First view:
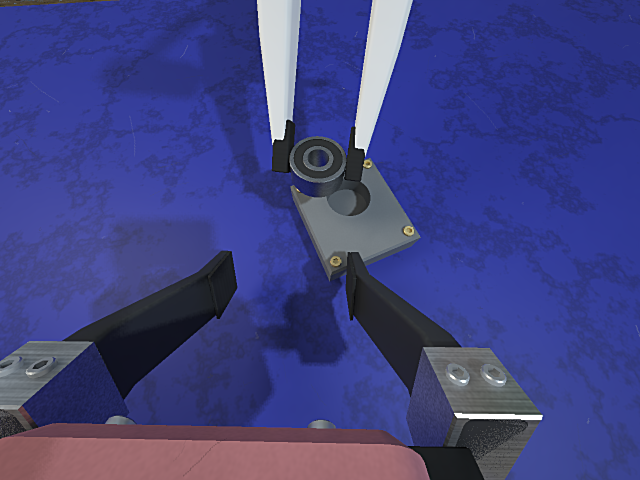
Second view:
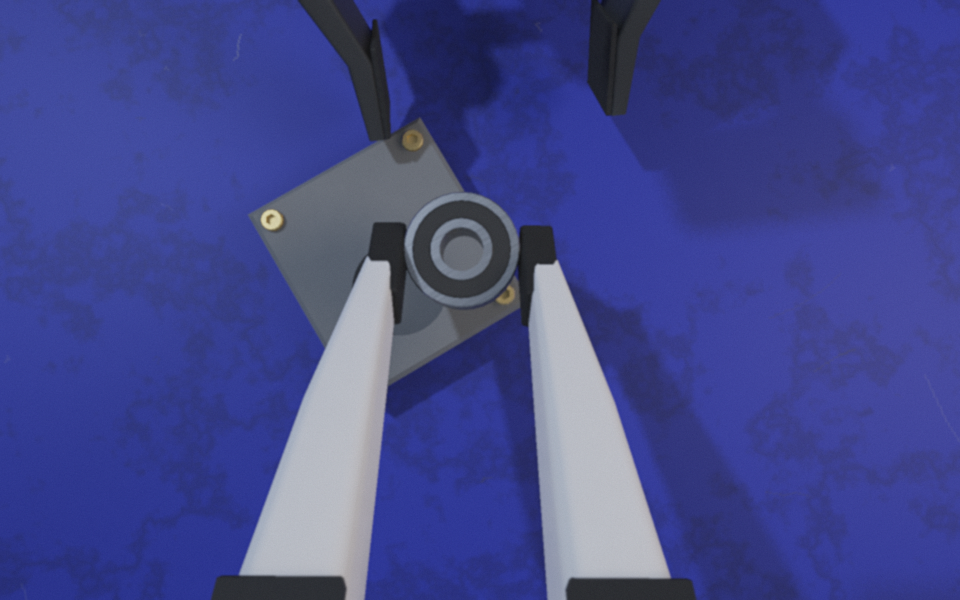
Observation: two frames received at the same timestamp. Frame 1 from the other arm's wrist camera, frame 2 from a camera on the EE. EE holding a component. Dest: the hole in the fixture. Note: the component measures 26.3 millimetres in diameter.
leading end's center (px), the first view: (317, 174)
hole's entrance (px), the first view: (348, 196)
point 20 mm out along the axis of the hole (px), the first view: (352, 176)
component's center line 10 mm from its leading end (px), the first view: (318, 161)
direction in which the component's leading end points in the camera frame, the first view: [-0.04, 0.36, 0.93]
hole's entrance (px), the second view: (399, 288)
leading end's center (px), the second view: (463, 256)
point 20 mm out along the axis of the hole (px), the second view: (392, 281)
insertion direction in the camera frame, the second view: [-0.03, 0.07, 1.00]
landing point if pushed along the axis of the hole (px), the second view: (463, 268)
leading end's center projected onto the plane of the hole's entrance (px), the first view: (318, 201)

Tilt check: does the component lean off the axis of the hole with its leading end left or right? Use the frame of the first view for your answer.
left

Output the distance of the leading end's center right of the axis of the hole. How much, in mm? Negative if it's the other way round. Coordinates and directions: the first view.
-18.1

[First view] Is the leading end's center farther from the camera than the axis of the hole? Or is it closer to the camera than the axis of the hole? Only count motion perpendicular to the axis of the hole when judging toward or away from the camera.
closer
